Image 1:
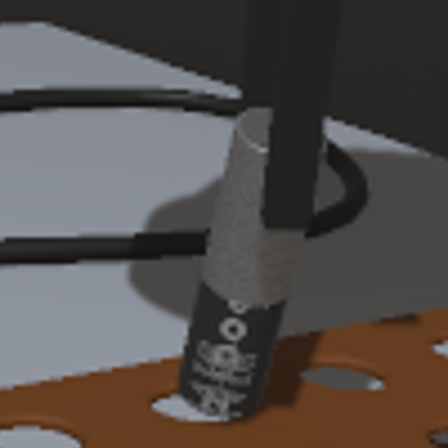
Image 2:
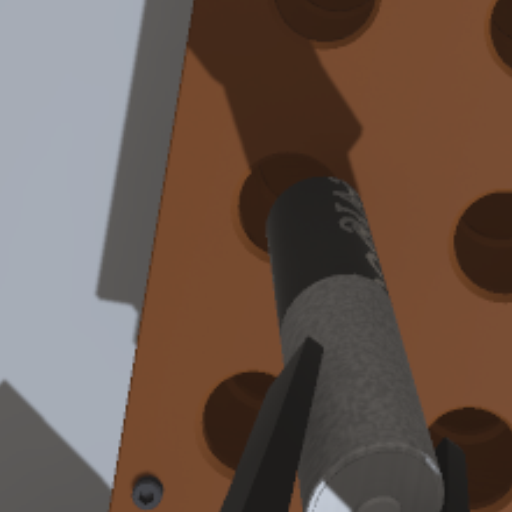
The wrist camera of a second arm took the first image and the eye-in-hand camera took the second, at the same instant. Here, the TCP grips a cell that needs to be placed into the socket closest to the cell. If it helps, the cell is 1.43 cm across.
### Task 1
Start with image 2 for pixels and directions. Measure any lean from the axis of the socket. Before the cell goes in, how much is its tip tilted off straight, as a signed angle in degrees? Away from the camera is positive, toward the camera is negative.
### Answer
-3.0°
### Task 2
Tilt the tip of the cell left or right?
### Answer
Right
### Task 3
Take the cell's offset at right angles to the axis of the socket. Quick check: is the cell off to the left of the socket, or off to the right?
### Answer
It's off to the right.
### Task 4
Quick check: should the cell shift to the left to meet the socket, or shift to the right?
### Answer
It should shift to the left.
